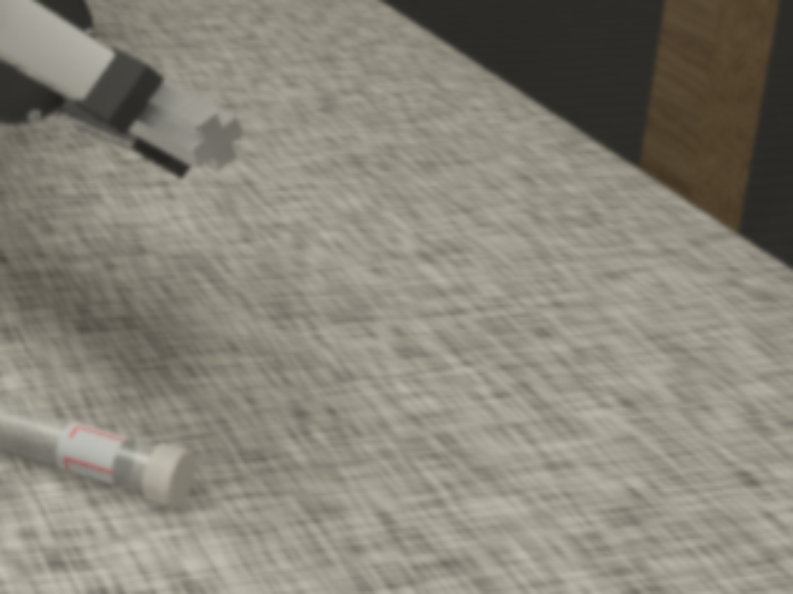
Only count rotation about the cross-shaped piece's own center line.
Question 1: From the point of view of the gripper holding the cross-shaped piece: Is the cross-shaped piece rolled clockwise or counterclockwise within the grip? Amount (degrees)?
Counterclockwise, 22 degrees
